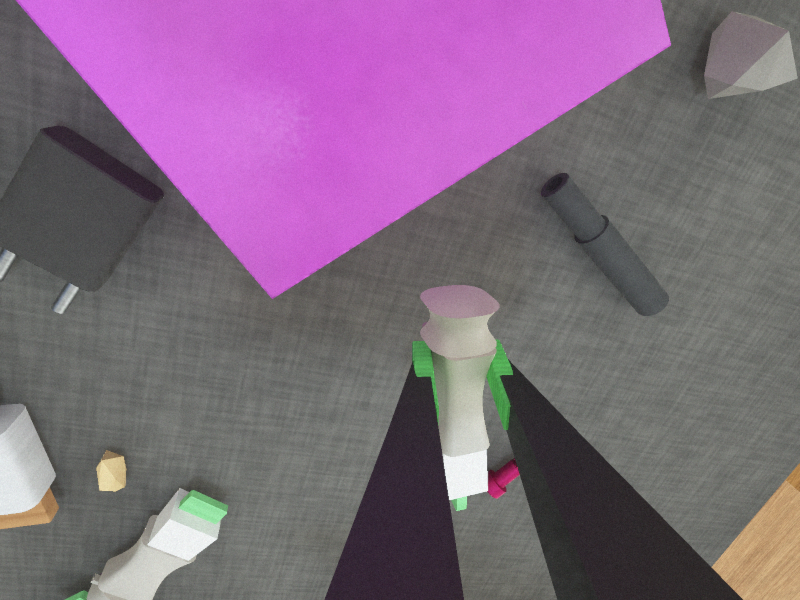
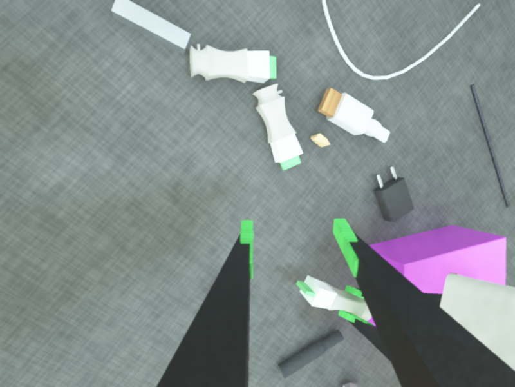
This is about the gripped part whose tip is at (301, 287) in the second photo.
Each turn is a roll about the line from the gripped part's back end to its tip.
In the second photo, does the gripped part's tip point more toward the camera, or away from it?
toward
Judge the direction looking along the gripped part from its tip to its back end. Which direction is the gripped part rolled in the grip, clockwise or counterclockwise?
clockwise
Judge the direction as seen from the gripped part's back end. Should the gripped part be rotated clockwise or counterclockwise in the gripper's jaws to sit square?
clockwise
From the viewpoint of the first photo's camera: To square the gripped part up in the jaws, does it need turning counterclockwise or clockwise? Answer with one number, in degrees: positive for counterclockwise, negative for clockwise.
-15
